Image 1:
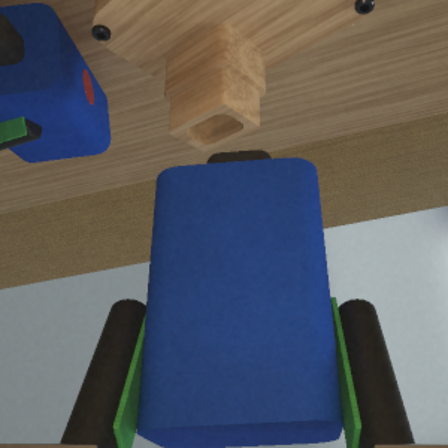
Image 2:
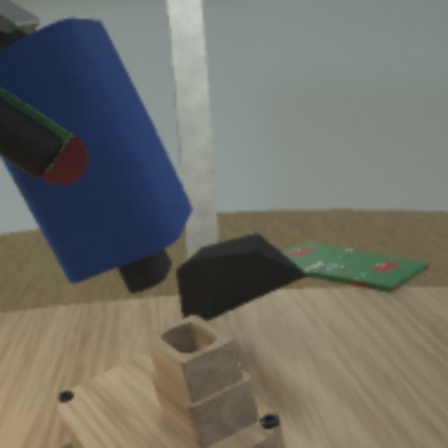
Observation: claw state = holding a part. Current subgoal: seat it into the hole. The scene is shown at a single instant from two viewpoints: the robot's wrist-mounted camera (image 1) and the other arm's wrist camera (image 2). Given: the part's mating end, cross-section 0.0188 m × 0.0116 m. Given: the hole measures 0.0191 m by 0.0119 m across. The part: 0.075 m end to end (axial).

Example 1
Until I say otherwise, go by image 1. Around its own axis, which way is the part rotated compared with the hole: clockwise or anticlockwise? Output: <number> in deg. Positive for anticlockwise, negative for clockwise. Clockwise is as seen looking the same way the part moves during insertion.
-35
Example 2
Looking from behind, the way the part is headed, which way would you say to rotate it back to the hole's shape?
Counterclockwise.
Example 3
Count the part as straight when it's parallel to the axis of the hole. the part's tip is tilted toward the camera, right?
no
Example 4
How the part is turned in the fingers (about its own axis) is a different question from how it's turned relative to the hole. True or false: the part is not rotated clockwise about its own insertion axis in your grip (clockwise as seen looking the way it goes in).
True
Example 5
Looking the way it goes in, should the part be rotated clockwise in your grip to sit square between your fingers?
Yes
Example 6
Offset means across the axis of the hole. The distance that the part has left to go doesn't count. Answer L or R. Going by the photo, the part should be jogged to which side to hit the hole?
L
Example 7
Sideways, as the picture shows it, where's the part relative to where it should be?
Too far right
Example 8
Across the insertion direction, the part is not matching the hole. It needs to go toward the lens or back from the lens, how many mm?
Back from the lens, 9.3 mm.
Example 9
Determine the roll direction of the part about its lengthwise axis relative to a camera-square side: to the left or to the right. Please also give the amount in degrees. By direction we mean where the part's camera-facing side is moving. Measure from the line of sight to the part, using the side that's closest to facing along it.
left, 6 degrees
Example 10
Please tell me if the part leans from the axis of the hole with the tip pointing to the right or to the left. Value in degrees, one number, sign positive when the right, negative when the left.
-1
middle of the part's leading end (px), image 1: [240, 163]
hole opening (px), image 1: [213, 130]
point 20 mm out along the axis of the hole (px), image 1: [212, 187]
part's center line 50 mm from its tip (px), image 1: [242, 326]
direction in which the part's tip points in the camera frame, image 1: [-0.03, -0.87, 0.49]
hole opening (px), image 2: [188, 337]
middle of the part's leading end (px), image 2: [151, 278]
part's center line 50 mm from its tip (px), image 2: [74, 125]
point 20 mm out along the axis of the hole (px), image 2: [170, 275]
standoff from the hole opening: 16.5 mm
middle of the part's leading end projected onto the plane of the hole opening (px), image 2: [166, 326]
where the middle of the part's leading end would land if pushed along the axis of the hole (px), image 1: [240, 114]
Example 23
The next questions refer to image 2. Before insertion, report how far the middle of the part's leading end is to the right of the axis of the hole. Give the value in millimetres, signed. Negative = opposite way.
-5.4
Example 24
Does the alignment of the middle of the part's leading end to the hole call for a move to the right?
yes
